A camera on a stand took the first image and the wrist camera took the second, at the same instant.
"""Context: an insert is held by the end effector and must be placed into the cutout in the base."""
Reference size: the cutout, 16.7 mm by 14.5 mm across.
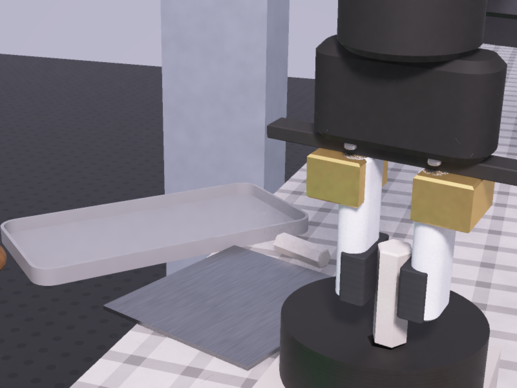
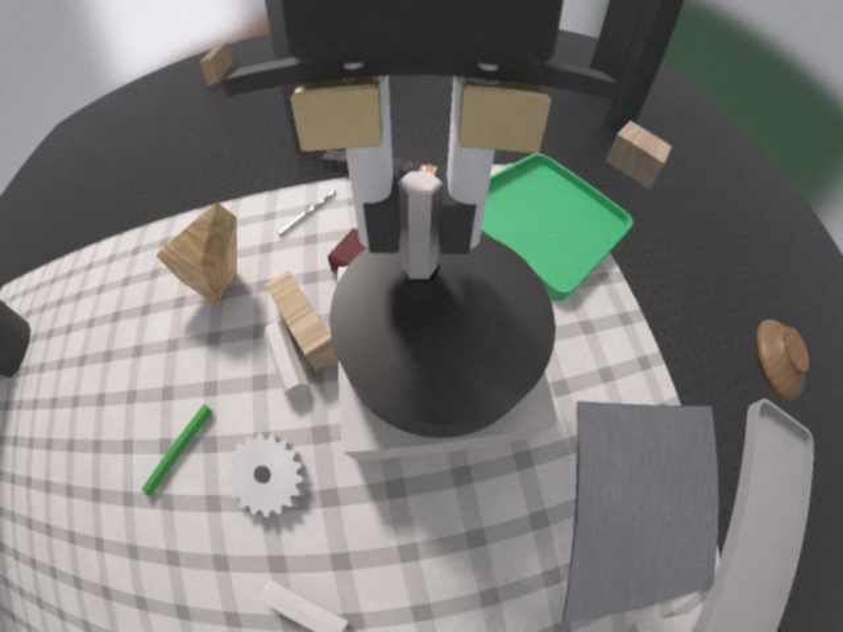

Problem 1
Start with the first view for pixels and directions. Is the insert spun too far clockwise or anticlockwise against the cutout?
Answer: clockwise
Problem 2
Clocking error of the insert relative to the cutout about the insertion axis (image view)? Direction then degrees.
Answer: CW 7 deg
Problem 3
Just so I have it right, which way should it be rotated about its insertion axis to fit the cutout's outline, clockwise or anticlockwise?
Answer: Anticlockwise
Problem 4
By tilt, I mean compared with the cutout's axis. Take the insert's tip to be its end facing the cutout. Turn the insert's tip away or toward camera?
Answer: toward
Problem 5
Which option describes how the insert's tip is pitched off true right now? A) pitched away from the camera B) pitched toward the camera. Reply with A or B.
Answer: A
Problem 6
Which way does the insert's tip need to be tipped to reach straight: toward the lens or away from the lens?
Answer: Toward the lens, by 5°.
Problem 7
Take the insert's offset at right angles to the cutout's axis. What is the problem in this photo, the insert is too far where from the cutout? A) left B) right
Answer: B
